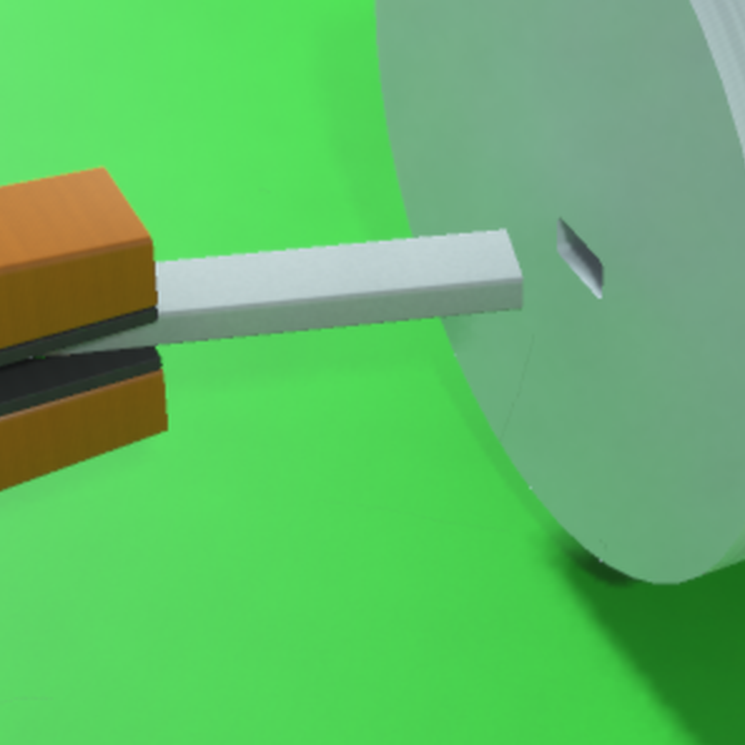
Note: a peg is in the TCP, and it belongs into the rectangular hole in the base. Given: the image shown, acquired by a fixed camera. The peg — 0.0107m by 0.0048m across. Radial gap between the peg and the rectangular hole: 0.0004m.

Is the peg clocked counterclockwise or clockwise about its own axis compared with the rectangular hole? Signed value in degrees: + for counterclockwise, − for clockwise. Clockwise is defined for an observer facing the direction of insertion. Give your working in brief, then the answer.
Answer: Across its tip, its midline runs from [512, 284] to [514, 252]
Matched to the rectangular hole, that would run from [512, 284] to [514, 252]
So it's rolled about 0°
Final answer: 0
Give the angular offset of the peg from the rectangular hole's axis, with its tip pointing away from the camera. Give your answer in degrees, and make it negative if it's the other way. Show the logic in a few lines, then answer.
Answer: If it were straight, the peg would be seen about 67° from end-on
It's seen about 79° from end-on
Its tail end leans 79 - 67 = 12° away from the camera, so its tip points towards the camera
Final answer: -12
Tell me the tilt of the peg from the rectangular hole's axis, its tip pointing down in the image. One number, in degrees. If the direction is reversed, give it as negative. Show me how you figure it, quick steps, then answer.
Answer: Tip at [513, 268]
30 mm back along its center line: [262, 293]
If it were straight, that would be at [281, 336]
The difference has a component of 47.8 px up in the image
At about 8.65 px/mm, that's 47.8 / 8.65 = 5.5 mm
Its tail end leans asin(5.5 / 30) = 11° that way, so its tip points down in the image
Final answer: +11
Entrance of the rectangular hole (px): [579, 257]
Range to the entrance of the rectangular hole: 29.0 cm
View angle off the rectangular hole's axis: 66°
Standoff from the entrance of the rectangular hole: 9.0 mm
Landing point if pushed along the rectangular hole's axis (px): [580, 249]
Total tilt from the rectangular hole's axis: 16°
